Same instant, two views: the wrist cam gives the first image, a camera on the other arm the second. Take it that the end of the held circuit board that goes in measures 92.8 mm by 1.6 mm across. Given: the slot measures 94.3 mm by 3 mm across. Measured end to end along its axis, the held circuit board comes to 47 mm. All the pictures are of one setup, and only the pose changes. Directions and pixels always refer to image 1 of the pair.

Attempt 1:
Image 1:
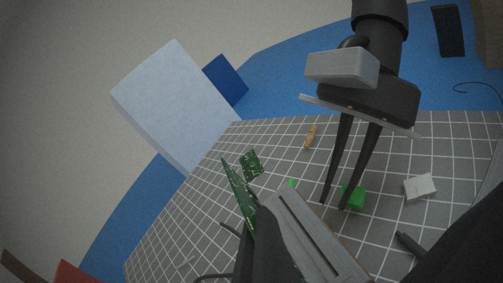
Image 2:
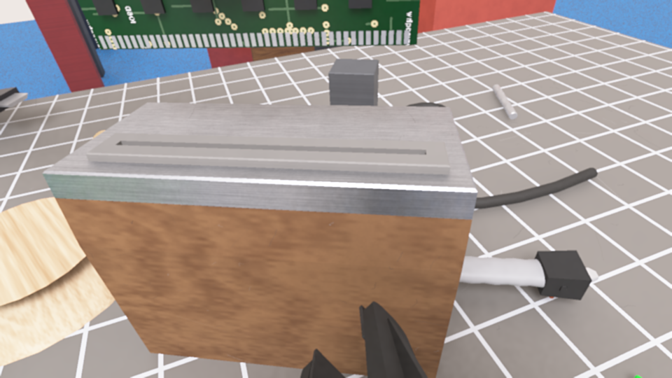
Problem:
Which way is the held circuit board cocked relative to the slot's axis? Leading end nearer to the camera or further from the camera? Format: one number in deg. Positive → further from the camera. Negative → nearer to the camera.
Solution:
3

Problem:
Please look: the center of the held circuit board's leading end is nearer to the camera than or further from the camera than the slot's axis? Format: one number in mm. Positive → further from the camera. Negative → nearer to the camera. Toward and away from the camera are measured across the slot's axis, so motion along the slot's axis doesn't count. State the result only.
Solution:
0.7

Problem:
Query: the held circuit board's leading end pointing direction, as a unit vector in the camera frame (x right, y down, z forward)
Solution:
[0.53, 0.69, 0.49]

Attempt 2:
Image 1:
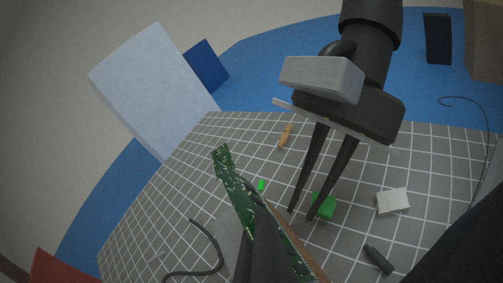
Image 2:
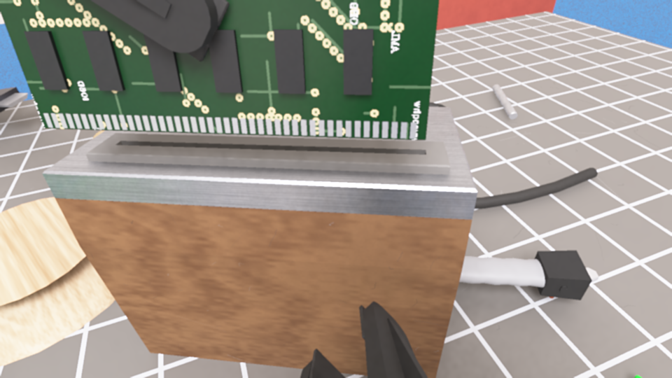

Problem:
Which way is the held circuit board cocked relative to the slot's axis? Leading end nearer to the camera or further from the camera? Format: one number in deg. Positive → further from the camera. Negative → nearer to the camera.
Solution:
-3

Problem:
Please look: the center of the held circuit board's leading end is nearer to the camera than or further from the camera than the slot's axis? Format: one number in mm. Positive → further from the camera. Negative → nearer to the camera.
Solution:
-11.1

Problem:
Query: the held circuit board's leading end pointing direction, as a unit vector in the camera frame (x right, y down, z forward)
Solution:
[0.61, 0.54, 0.58]

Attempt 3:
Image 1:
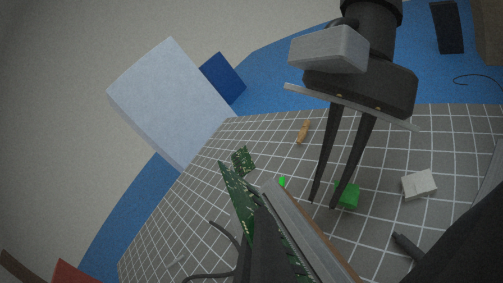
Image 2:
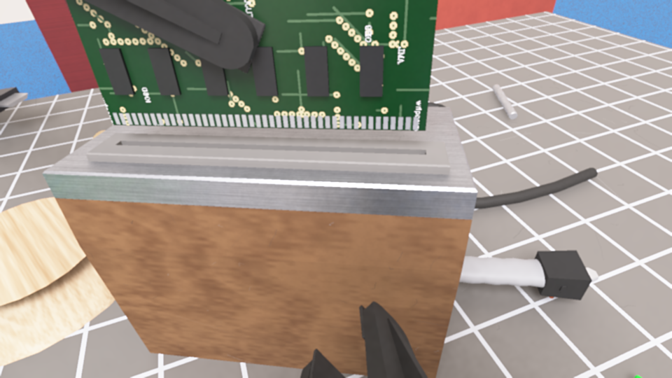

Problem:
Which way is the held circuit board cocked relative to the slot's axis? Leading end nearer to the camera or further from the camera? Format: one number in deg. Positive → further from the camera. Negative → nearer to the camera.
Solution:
0

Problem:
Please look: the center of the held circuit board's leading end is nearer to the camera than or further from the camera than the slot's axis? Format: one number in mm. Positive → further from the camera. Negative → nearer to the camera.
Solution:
0.2

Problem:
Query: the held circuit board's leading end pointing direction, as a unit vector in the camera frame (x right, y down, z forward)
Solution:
[0.63, 0.60, 0.49]

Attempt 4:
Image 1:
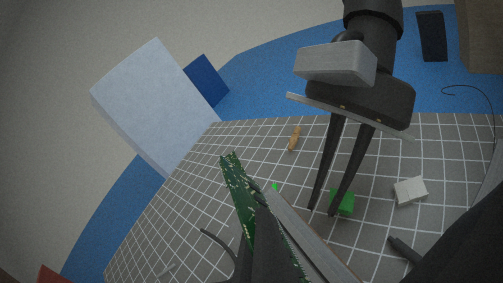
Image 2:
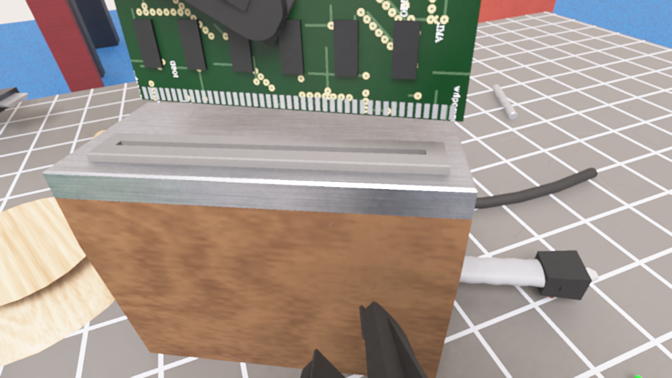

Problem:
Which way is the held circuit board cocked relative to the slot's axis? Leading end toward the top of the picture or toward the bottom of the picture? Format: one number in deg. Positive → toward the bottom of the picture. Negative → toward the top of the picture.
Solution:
-1

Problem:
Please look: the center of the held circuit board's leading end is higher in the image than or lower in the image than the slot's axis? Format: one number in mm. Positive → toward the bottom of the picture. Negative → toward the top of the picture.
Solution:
-7.9

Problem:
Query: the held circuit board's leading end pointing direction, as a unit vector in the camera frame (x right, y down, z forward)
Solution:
[0.61, 0.58, 0.54]

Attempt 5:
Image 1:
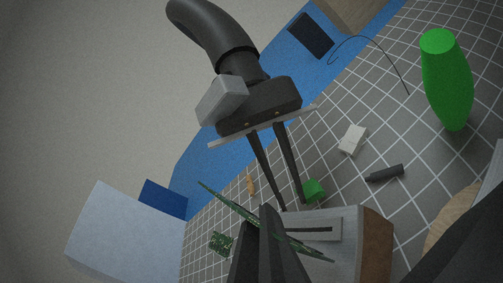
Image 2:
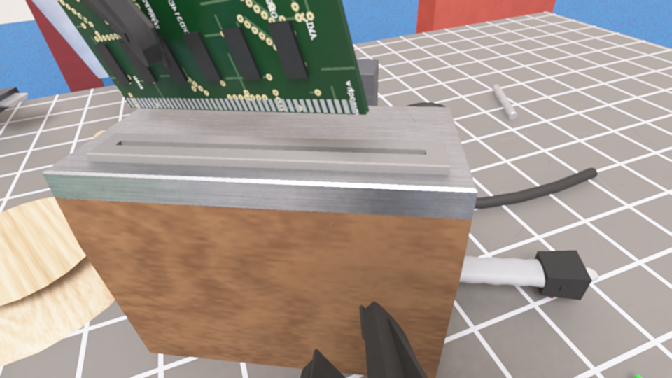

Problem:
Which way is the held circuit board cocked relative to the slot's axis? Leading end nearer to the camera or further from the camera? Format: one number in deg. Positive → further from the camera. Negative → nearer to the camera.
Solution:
12

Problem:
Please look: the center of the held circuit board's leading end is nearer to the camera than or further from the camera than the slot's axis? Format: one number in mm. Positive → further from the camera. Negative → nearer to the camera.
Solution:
-10.8

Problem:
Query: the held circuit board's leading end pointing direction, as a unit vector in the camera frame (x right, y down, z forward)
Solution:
[0.61, 0.58, 0.54]
